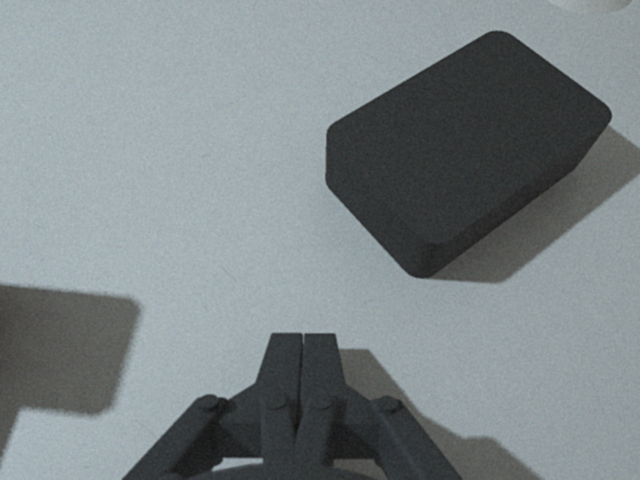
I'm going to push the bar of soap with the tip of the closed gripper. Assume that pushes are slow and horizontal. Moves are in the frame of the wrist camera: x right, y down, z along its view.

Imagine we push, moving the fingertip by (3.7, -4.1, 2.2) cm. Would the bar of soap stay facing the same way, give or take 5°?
Yes

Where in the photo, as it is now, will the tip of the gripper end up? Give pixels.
(416, 210)

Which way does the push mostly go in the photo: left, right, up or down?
up
